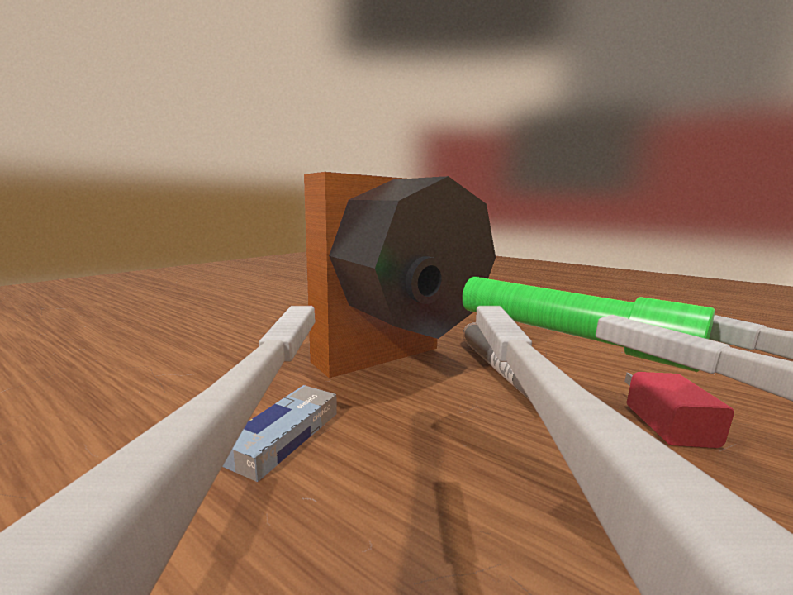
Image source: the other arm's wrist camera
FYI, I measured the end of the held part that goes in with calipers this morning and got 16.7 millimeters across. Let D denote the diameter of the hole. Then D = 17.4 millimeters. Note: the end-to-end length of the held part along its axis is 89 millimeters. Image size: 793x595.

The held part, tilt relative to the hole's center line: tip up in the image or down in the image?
Down
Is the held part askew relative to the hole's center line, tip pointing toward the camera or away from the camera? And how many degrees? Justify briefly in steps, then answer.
If it were straight, the held part would be seen about 50° from end-on
It's seen about 59° from end-on
Its tail end leans 59 - 50 = 9° away from the camera, so its tip points toward the camera
Final answer: 9° toward
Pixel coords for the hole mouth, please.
(429, 281)
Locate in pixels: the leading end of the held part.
(472, 293)
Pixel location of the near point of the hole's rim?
(418, 277)
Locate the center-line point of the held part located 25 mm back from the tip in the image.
(520, 303)
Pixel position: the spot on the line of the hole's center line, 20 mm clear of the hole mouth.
(456, 288)
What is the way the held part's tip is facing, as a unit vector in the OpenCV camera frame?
[-0.71, -0.19, 0.67]
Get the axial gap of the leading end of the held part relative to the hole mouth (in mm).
29.3
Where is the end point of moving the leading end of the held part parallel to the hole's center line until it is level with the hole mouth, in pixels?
(432, 282)
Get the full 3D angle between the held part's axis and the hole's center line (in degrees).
9
